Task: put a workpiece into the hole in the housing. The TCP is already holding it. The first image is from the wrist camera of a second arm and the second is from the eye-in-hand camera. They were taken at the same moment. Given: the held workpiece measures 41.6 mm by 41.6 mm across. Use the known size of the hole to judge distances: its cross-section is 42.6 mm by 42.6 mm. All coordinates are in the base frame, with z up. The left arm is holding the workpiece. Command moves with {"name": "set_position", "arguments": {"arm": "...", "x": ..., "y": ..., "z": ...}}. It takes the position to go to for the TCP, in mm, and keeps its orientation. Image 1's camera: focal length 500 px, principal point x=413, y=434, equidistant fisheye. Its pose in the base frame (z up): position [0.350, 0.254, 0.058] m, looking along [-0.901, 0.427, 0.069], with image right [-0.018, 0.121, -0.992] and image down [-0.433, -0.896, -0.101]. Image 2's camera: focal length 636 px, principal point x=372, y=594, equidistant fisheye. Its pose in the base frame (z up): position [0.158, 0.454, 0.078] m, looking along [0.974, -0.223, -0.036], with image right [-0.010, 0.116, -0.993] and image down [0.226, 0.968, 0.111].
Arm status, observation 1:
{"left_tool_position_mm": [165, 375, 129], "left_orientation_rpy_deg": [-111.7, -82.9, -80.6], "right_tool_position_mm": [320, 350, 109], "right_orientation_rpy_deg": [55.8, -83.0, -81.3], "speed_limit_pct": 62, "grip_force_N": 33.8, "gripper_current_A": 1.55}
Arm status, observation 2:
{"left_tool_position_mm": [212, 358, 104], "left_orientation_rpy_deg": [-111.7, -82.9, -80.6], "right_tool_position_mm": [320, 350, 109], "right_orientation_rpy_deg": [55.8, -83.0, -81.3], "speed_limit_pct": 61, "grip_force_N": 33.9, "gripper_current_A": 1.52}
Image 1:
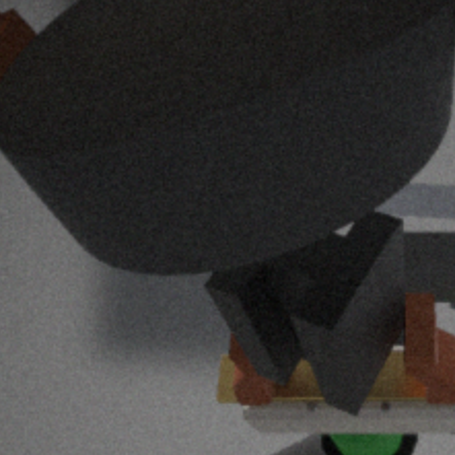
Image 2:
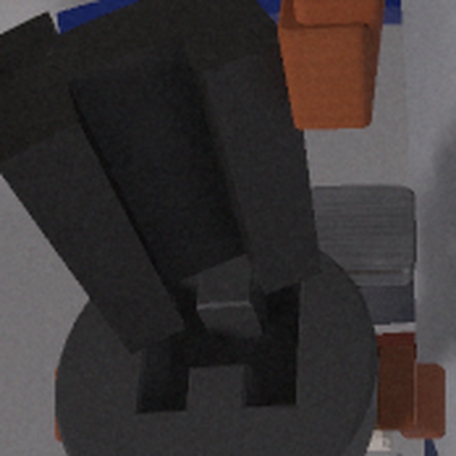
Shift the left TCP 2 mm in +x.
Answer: {"name": "set_position", "arguments": {"arm": "left", "x": 214, "y": 358, "z": 104}}
